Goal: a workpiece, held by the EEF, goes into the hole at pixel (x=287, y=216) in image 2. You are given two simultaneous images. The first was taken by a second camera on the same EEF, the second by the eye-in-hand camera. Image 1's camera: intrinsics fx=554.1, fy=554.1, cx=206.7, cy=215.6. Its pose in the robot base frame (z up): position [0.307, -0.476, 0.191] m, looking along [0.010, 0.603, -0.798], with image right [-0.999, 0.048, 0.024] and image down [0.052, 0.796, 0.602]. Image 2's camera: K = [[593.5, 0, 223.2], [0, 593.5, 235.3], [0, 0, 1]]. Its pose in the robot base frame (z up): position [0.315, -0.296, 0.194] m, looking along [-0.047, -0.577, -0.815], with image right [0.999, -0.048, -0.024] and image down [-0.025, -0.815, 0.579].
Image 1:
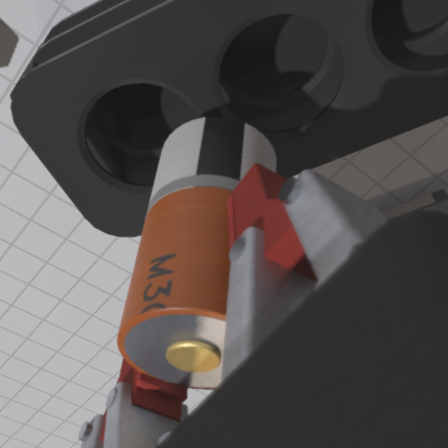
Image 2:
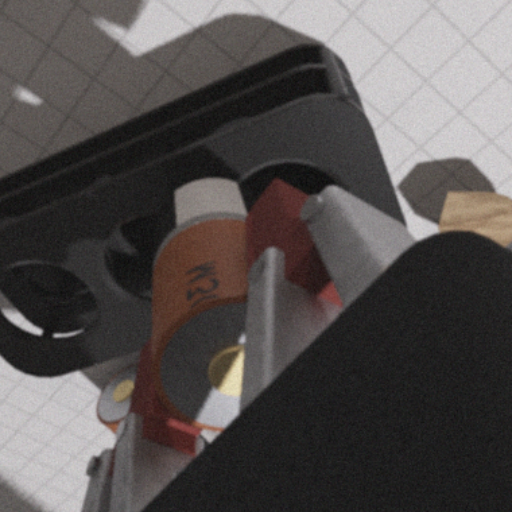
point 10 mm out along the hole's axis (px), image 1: (140, 158)

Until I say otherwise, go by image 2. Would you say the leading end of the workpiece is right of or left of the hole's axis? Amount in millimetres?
left, 22.0 mm
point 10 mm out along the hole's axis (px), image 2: (289, 236)
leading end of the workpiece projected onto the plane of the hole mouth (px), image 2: (213, 211)
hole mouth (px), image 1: (143, 140)
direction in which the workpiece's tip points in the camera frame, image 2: [-0.10, -0.43, 0.90]

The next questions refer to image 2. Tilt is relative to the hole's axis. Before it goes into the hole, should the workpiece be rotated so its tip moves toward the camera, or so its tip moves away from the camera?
It should be rotated so its tip moves toward the camera.

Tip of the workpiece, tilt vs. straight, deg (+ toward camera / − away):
-9°

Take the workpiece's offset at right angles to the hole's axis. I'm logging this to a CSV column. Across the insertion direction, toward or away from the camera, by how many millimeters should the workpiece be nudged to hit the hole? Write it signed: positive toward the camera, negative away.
-2.5

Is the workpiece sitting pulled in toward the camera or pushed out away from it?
Pulled in toward the camera, 2.5 mm.
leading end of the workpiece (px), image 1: (218, 163)
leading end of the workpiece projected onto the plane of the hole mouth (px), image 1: (217, 144)
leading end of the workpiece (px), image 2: (212, 232)
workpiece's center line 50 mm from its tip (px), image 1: (199, 310)
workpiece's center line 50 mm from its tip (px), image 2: (231, 335)

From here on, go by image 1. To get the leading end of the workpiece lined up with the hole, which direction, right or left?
left
